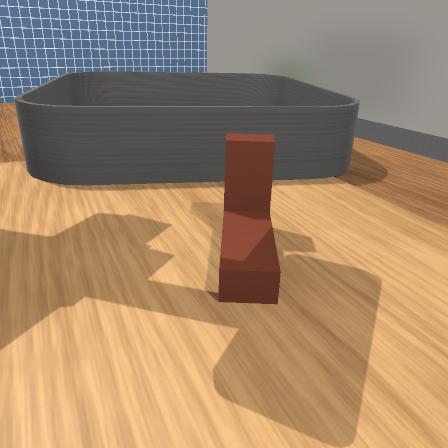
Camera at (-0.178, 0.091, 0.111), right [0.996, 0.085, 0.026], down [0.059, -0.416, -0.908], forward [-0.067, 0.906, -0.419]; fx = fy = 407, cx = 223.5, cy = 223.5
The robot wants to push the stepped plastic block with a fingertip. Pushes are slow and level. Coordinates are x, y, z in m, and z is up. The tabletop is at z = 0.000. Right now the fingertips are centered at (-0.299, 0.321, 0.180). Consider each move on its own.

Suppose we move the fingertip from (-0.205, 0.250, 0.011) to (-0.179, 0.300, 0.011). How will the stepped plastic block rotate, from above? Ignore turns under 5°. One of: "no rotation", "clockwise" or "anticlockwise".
anticlockwise

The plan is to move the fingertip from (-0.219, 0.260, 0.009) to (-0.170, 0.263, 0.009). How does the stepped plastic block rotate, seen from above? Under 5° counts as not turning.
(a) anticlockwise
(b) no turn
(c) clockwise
a

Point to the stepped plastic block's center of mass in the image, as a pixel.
(247, 218)
